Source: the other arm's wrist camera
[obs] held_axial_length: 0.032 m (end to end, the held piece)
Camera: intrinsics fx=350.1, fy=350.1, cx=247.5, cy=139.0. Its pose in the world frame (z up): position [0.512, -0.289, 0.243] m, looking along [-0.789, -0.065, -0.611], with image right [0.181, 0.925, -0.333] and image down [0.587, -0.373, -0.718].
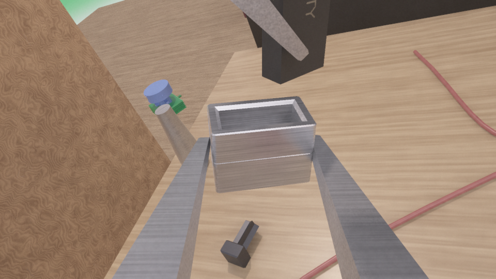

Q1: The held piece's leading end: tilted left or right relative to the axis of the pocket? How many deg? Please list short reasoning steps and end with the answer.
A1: Leading end at (293, 71)
20 mm back along its center line: (296, 15)
If it were straight, that would be at (297, 15)
The difference has a component of 0.6 px left
At about 3.01 px/mm, that's 0.6 / 3.01 = 0.2 mm
Its rear end leans asin(0.2 / 20) = 1° that way, so its leading end points right
Final answer: Right, 1°
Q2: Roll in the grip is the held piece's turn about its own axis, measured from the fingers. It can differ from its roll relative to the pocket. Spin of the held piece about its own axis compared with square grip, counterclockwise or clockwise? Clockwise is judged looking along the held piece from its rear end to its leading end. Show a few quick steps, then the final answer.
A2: Across its leading end, its midline runs from (284, 67) to (303, 75)
Square in the fingers, that would run from (290, 66) to (296, 76)
So it's rolled about 31° counterclockwise
Final answer: Counterclockwise
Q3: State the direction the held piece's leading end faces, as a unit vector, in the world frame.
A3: [0.05, -0.33, -0.94]
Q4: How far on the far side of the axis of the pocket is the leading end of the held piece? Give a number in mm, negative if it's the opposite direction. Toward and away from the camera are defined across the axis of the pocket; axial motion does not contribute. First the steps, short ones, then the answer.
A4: Leading end at (293, 71), pocket at (259, 113)
Gap along the axis ≈ 5.9 mm
Pushed straight in, it lands at (292, 86)
Its miss has a component of 28.2 px away from the camera
Scale that way ≈ 1.33 px/mm
Offset = 28.2 / 1.33 = 21.2 mm
Final answer: +21.2
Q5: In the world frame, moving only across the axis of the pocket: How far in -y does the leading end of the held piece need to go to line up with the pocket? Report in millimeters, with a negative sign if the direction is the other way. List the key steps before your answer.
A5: Move right ≈ -11.2 mm, along [0.26, 0.91, -0.31]
Move away from the camera ≈ -21.1 mm, along [-0.96, 0.24, -0.12]
y: -11.2 × 0.91 + -21.1 × 0.24 = -15.3 mm
Final answer: +15.3
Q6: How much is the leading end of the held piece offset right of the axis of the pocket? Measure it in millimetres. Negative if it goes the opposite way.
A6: +11.2
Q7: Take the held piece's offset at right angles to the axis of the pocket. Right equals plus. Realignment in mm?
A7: -11.2 mm
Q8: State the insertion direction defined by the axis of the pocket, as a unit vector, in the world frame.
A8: [0.04, -0.33, -0.94]
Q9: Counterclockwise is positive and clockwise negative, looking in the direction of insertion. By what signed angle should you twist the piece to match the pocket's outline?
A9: -31°
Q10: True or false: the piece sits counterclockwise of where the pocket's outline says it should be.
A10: True.
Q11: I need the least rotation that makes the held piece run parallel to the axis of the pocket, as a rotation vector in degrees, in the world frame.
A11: [0, 0, 0]
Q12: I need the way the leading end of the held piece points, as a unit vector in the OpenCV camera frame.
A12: [0.02, 0.83, 0.56]
